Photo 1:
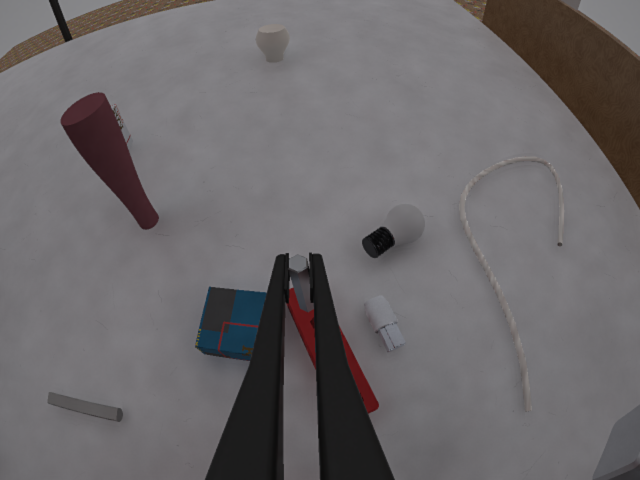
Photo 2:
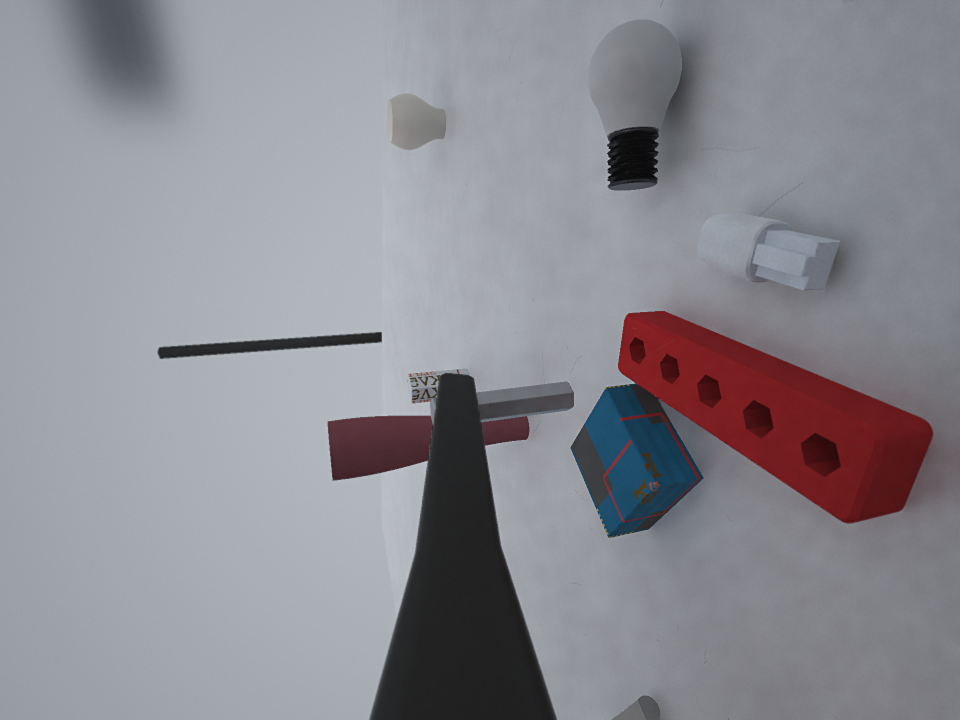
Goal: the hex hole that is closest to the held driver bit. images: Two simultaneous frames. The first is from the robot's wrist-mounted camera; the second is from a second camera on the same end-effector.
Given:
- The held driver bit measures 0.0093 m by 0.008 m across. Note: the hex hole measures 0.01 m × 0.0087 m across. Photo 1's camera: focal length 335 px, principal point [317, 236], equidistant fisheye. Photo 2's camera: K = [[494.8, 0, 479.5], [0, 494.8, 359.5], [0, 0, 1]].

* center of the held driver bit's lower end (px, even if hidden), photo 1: [307, 304]
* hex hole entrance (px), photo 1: [318, 322]
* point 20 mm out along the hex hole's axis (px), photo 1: [317, 310]
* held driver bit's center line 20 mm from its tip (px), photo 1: [303, 287]
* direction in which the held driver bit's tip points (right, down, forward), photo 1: [0.08, 0.58, 0.81]
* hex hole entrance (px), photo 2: [669, 368]
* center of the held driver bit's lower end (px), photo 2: [569, 395]
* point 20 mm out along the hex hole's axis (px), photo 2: [615, 374]
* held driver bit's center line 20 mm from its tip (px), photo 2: [505, 404]
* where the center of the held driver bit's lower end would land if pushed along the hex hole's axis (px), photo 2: [667, 384]
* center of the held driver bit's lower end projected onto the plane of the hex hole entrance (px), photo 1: [310, 326]

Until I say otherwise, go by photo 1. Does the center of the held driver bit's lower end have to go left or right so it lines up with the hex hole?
right

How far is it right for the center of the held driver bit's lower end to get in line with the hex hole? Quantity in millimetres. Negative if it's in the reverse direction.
4.7

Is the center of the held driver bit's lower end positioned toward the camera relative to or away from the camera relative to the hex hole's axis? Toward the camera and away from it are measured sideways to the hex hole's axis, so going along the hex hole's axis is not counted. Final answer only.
toward

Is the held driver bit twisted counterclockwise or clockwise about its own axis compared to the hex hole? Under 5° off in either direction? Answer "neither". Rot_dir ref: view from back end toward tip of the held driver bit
clockwise

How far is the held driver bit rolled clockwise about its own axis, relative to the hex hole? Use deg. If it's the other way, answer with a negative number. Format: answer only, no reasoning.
22

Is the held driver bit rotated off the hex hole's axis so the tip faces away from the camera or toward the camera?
toward

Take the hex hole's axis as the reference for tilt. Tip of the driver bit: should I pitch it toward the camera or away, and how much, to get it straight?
Away, 2°

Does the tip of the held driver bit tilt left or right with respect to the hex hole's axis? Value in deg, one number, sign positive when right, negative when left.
3

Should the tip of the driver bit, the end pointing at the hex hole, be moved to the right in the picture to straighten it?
No

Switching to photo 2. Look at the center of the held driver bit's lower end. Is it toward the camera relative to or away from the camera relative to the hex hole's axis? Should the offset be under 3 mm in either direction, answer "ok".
ok

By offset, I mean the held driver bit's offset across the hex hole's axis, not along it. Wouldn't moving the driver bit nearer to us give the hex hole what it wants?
Yes
